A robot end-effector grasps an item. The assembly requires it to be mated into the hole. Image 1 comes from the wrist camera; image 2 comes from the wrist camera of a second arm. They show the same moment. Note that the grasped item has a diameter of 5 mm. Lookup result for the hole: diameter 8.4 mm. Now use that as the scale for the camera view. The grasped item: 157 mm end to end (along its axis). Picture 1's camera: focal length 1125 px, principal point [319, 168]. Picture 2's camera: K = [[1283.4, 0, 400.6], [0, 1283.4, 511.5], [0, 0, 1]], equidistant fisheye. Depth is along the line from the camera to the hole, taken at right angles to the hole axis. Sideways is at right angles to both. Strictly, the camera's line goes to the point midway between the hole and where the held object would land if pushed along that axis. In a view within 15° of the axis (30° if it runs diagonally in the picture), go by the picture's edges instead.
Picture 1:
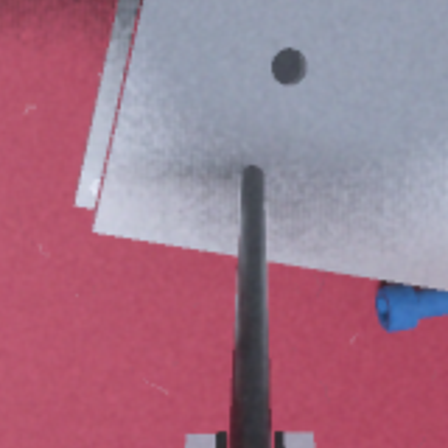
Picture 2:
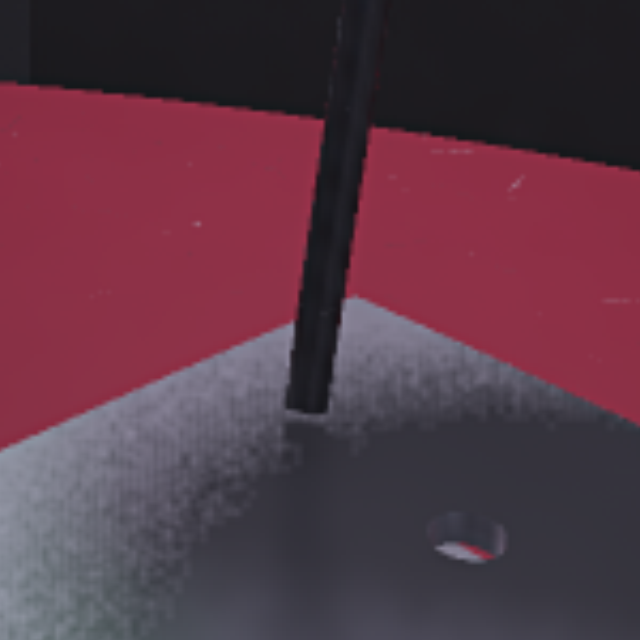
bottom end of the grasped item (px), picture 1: [253, 176]
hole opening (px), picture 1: [289, 67]
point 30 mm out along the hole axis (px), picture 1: [336, 78]
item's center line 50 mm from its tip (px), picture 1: [252, 246]
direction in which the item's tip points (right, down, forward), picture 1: [-0.05, -0.24, 0.97]
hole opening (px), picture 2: [468, 535]
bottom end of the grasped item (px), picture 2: [305, 408]
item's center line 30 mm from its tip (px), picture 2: [345, 140]
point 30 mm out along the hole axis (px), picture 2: [516, 264]
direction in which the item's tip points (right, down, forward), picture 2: [-0.15, 0.94, 0.30]
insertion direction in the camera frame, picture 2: [-0.12, 0.82, 0.56]
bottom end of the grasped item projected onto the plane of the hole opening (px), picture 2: [303, 426]
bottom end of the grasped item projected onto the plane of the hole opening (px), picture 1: [250, 174]

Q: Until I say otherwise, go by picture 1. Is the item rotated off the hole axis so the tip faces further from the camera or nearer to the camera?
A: further

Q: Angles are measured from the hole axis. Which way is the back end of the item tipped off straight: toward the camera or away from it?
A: The back end is tipped toward the camera.

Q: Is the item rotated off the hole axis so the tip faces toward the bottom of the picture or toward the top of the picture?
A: up

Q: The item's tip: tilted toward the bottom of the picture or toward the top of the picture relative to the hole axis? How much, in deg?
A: up, 11°

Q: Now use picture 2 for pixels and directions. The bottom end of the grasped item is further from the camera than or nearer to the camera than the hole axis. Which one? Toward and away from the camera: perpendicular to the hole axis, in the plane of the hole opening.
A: further
